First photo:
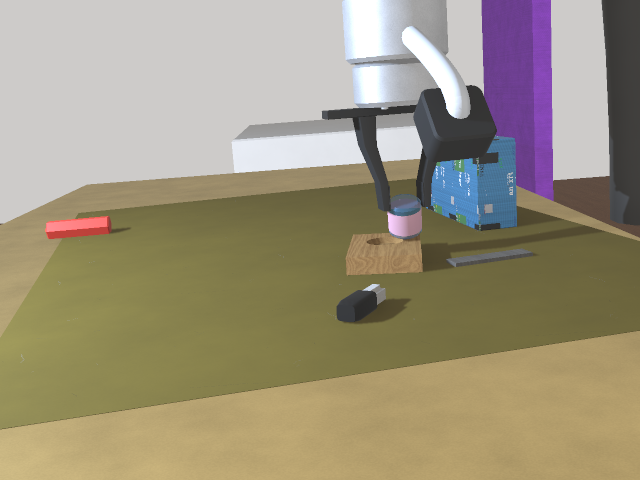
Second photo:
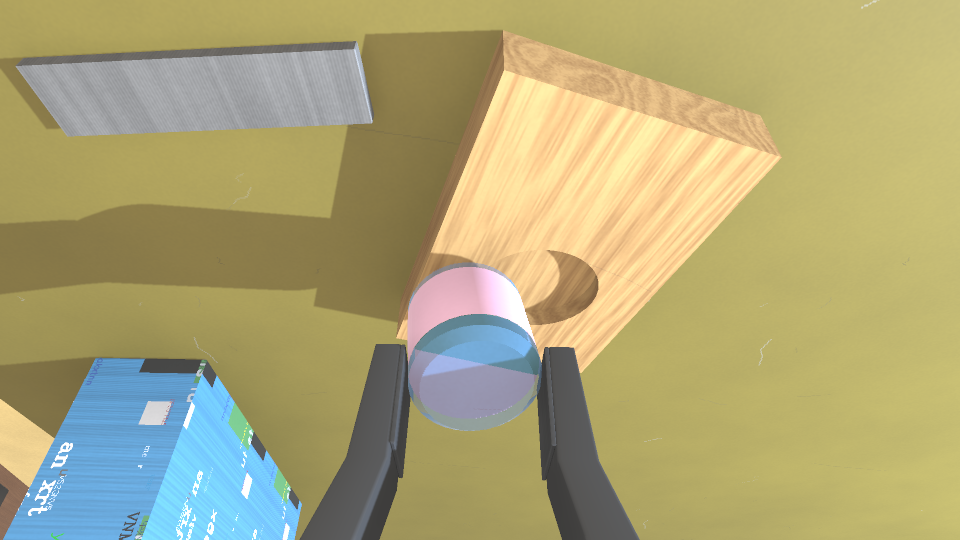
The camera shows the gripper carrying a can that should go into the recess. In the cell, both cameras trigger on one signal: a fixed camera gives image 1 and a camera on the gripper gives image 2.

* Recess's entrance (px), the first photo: (384, 241)
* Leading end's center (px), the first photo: (405, 231)
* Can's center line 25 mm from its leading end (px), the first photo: (404, 203)
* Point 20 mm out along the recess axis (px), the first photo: (383, 215)
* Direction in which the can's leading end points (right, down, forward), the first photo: [0.12, 0.84, 0.54]
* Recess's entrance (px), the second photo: (537, 290)
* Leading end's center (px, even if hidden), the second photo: (464, 307)
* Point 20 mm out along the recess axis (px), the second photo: (542, 366)
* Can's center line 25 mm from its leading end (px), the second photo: (476, 380)
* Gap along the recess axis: 5.5 mm
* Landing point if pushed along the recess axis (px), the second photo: (465, 288)
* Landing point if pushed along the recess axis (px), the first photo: (405, 238)

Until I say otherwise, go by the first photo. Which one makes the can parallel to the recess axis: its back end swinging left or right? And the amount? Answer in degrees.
Right, 0.6 deg

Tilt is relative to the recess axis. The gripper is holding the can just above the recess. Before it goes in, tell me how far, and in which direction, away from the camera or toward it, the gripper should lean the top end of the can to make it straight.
21.7 degrees, away from the camera

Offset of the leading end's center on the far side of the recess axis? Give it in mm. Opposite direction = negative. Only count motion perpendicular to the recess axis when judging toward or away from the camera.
4.4
